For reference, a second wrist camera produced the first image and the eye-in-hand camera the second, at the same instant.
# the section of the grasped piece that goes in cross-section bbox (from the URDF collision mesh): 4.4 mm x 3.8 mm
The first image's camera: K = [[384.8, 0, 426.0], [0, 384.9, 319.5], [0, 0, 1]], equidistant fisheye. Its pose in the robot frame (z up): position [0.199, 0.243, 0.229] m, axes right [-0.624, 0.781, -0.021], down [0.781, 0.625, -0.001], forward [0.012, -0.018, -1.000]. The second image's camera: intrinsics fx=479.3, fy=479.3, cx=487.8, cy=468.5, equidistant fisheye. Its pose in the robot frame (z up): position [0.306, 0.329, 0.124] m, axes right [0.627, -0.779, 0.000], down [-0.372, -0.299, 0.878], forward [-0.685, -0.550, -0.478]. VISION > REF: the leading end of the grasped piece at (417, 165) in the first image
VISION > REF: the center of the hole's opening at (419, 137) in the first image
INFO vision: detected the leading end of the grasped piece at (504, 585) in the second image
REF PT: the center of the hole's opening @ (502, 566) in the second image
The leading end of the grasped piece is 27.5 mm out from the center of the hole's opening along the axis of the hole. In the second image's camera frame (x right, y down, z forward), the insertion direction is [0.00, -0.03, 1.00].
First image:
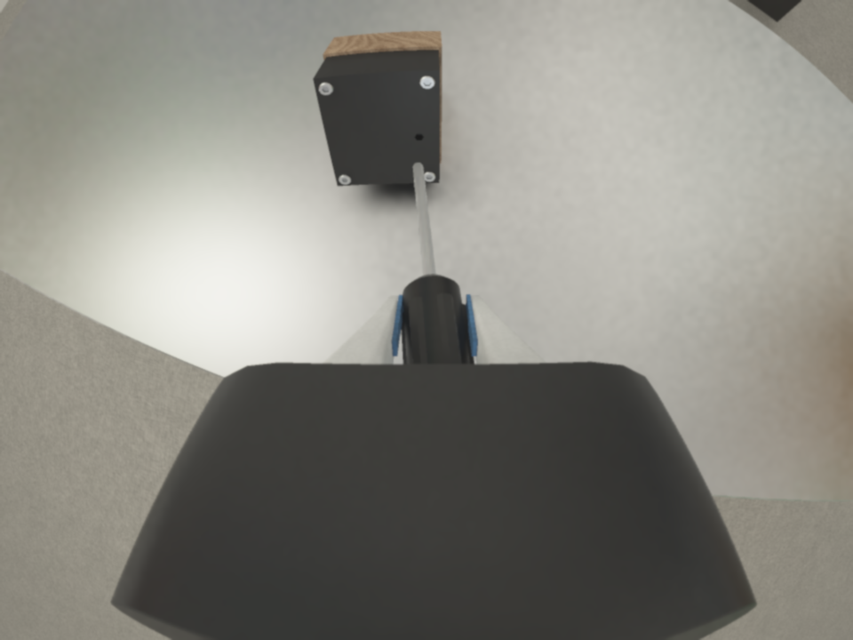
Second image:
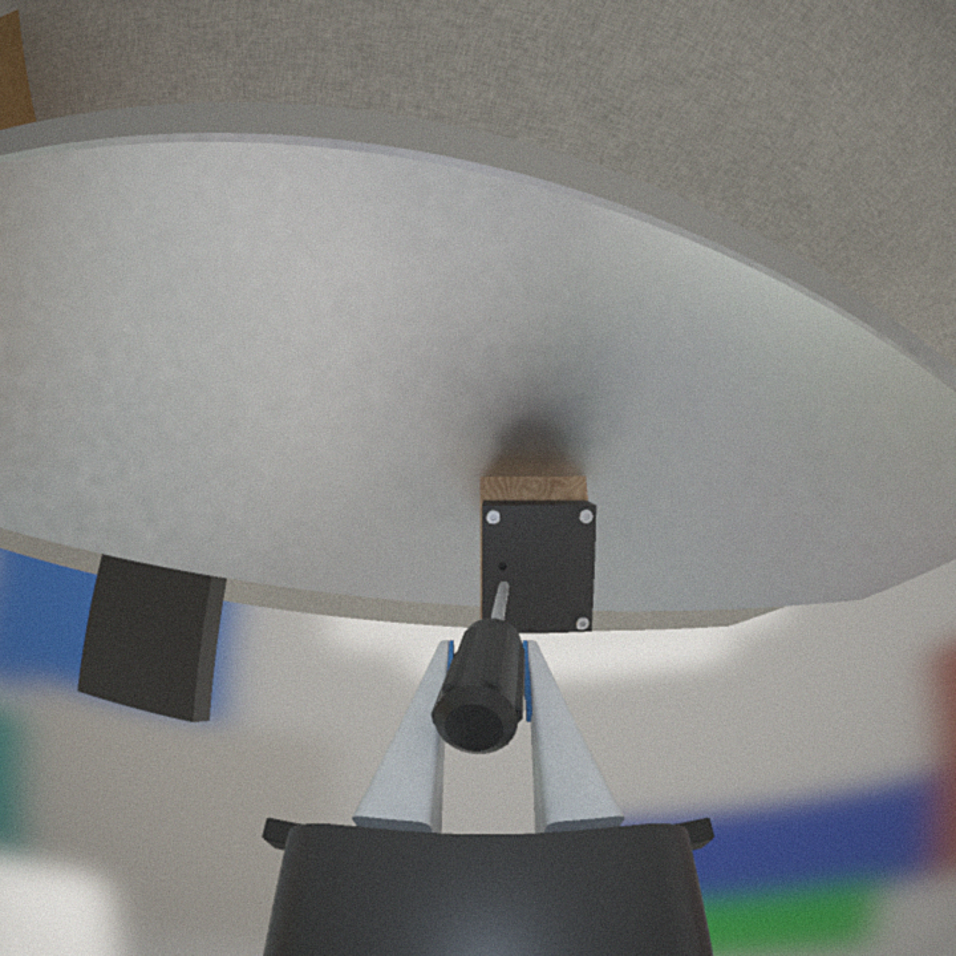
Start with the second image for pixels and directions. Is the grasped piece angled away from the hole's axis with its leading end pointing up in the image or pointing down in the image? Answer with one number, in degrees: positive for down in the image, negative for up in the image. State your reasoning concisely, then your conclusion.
Leading end at (504, 585)
50 mm back along its center line: (495, 625)
If it were straight, that would be at (508, 624)
The difference has a component of 0.9 px down in the image
At about 2.73 px/mm, that's 0.9 / 2.73 = 0.3 mm
Its rear end leans asin(0.3 / 50) = 0° that way
=> 0

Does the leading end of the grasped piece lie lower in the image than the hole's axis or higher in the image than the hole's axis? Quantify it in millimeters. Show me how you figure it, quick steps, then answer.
Leading end at (504, 585), hole at (502, 566)
Gap along the axis ≈ 27.5 mm
Pushed straight in, it lands at (502, 570)
Its miss has a component of 4.6 px down in the image
Scale that way ≈ 1.95 px/mm
Offset = 4.6 / 1.95 = 2.4 mm
=> 2.4 mm lower

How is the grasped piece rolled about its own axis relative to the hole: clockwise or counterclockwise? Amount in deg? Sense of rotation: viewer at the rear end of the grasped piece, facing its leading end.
Can't tell exactly from this view: probably between 14° clockwise and 18° counterclockwise. A closer look or another angle would help.

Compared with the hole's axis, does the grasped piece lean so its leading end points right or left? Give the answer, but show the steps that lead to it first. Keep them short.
Leading end at (504, 585)
50 mm back along its center line: (495, 625)
If it were straight, that would be at (508, 624)
The difference has a component of 12.9 px left
At about 2.96 px/mm, that's 12.9 / 2.96 = 4.4 mm
Its rear end leans asin(4.4 / 50) = 5° that way, so its leading end points right
=> right
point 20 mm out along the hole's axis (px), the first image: (418, 160)
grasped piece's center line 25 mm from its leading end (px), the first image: (421, 203)
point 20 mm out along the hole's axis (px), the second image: (503, 576)
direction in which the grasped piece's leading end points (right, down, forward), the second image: [0.09, -0.04, 1.00]
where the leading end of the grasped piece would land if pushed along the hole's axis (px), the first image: (419, 133)

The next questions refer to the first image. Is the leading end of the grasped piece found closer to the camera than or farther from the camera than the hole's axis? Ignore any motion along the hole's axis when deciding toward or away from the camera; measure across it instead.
closer

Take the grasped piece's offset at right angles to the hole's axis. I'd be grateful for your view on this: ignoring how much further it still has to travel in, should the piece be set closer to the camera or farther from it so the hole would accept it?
farther
